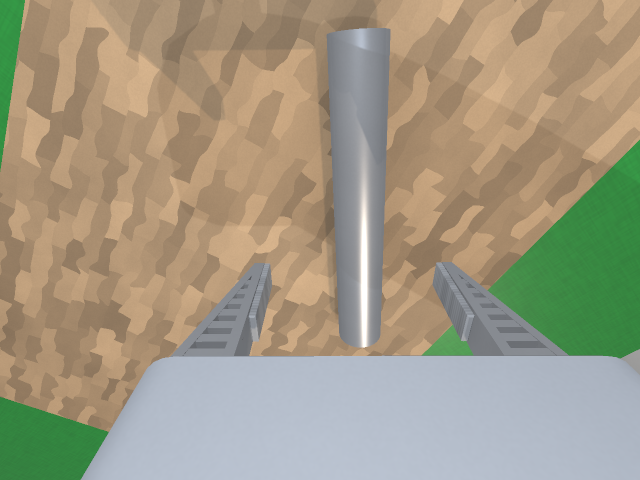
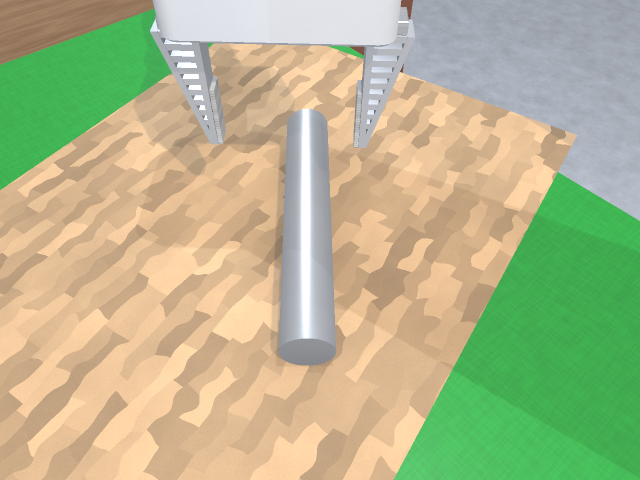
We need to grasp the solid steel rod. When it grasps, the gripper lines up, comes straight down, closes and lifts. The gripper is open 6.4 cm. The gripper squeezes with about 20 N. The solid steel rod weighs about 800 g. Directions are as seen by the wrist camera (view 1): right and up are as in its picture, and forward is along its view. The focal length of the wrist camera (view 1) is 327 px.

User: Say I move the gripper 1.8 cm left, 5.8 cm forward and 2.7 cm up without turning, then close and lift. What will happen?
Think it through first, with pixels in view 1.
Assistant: Open fingertips: (254, 216) and (365, 215)
Their height above the table: 0.9 cm
Way in: a finger hits the solid steel rod at (370, 236).
Answer: A finger hits the solid steel rod on the way in.
